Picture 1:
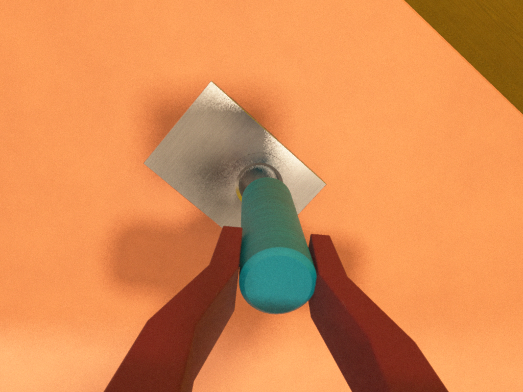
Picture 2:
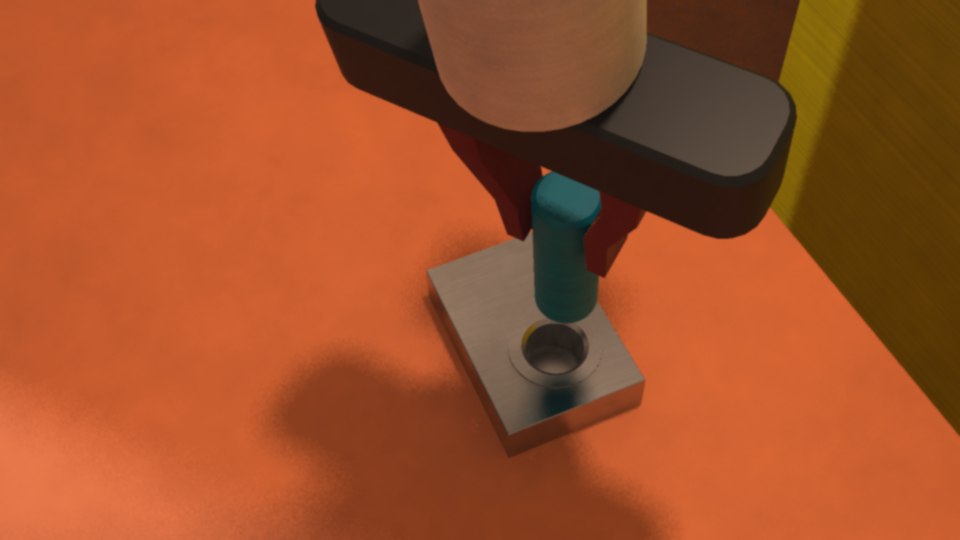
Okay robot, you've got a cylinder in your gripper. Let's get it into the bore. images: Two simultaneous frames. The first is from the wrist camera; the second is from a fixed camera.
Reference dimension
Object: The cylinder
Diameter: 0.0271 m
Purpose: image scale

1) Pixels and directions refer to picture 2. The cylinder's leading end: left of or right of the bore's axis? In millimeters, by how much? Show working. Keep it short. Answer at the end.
Tip at (566, 297), bore at (555, 345)
Gap along the axis ≈ 40.5 mm
Pushed straight in, it lands at (563, 346)
Its miss has a component of 8.1 px right
Scale that way ≈ 2.17 px/mm
Offset = 8.1 / 2.17 = 3.7 mm
Final answer: Right, 3.7 mm
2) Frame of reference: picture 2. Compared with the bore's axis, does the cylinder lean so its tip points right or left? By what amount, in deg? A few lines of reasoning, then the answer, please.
Tip at (566, 297)
50 mm back along its center line: (567, 238)
If it were straight, that would be at (570, 225)
The difference has a component of 2.5 px left
At about 2.55 px/mm, that's 2.5 / 2.55 = 1.0 mm
Its back end leans asin(1.0 / 50) = 1° that way, so its tip points right
Final answer: Right, 1°
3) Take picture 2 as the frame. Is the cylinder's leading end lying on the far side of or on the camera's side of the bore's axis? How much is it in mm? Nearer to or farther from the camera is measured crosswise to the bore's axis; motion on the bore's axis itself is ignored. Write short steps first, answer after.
Tip at (566, 297), bore at (555, 345)
Gap along the axis ≈ 40.5 mm
Pushed straight in, it lands at (563, 346)
Its miss has a component of 0.6 px towards the camera
Scale that way ≈ 1.84 px/mm
Offset = 0.6 / 1.84 = 0.3 mm
Final answer: Camera's side, 0.3 mm
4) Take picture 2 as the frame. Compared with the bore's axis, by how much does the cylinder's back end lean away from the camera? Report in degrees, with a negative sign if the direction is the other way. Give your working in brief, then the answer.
If it were straight, the cylinder would be seen about 34° from end-on
It's seen about 27° from end-on
Its back end leans 34 - 27 = 7° towards the camera, so its tip points away from the camera
Final answer: -7
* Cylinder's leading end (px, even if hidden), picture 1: (266, 199)
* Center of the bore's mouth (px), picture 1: (259, 186)
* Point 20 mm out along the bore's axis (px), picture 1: (259, 193)
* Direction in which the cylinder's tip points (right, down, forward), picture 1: [-0.04, -0.34, 0.94]
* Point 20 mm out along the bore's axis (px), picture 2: (556, 322)
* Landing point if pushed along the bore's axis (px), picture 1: (265, 185)
